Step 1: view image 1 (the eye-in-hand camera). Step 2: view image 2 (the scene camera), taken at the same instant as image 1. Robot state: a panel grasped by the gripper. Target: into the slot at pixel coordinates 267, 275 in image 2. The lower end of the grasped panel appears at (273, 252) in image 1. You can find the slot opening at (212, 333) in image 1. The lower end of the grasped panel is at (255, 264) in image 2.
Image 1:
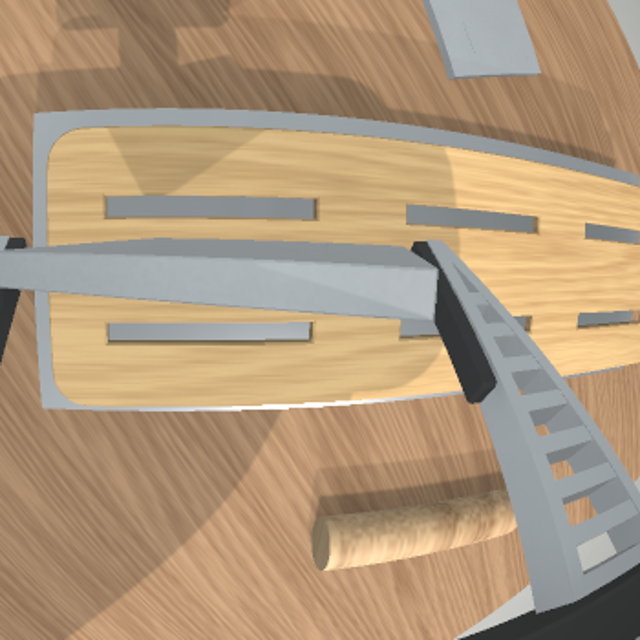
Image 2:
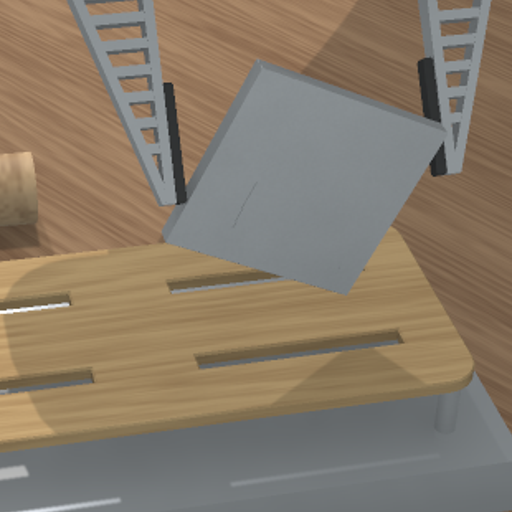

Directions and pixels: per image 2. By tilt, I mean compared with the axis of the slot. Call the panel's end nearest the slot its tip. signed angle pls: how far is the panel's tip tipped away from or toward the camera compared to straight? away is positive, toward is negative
-8°
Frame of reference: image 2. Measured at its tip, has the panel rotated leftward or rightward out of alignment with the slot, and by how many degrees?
Leftward, 24°
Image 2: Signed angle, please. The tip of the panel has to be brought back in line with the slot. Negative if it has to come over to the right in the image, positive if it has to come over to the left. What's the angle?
-24°
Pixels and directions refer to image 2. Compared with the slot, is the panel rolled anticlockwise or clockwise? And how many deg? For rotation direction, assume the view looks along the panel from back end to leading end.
0 degrees
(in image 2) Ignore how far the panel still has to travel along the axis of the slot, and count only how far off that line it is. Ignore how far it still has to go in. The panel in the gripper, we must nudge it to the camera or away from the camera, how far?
Away from the camera, 21.6 mm.
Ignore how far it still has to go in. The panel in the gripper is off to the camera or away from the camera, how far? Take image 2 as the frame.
To the camera, 21.6 mm.
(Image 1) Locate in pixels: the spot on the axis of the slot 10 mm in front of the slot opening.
(217, 344)
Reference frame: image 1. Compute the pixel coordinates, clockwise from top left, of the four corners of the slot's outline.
(106, 323), (313, 322), (312, 341), (107, 343)
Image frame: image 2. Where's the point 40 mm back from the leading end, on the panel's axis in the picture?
(342, 118)
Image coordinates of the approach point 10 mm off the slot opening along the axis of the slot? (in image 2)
(269, 240)
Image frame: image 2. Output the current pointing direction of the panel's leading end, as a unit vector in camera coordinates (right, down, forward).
[-0.43, 0.78, 0.45]
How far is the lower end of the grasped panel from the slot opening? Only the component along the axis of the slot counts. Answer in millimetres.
18.3 mm
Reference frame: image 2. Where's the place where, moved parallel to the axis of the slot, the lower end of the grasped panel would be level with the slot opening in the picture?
(251, 329)
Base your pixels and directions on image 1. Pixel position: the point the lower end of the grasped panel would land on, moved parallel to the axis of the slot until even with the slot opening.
(254, 247)
